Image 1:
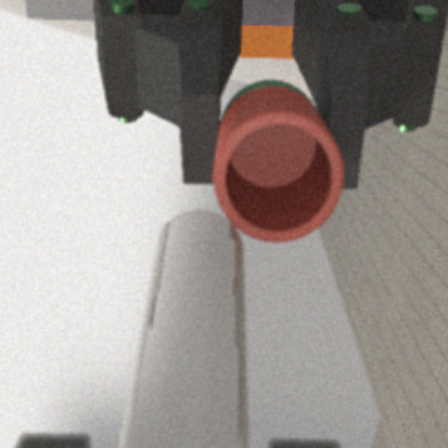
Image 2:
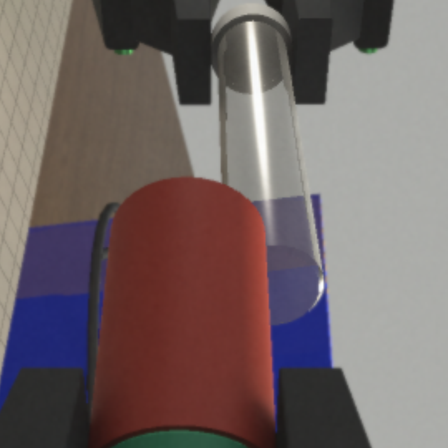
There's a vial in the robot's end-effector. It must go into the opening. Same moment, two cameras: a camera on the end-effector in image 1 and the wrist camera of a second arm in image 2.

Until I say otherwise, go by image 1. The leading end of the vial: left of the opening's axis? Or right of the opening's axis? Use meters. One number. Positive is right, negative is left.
-0.0121
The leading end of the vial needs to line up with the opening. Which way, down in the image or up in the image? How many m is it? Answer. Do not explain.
0.0108 m up
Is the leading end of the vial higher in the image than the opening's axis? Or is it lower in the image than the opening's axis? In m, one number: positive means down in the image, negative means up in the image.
0.0108
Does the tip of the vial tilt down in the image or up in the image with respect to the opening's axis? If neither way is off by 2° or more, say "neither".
up
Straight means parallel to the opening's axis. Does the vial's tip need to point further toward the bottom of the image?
Yes
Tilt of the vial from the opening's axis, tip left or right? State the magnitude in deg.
0°
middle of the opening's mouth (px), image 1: [278, 179]
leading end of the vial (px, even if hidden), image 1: [199, 250]
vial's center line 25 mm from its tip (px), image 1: [194, 320]
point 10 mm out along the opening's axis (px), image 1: [280, 192]
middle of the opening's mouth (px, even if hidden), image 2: [188, 235]
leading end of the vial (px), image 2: [274, 290]
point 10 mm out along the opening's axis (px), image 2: [189, 185]
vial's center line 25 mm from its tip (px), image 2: [265, 192]
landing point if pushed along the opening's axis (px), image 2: [275, 295]
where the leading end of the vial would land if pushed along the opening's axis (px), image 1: [199, 248]
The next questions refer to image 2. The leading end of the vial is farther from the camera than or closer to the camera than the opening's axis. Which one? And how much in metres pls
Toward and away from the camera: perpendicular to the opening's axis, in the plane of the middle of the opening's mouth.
0.0115 m farther
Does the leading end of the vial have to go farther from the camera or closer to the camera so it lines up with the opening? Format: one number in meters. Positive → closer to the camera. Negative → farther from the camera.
0.0115
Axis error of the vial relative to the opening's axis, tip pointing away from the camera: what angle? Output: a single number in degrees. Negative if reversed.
-8
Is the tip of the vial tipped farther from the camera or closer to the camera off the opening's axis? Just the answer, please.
closer
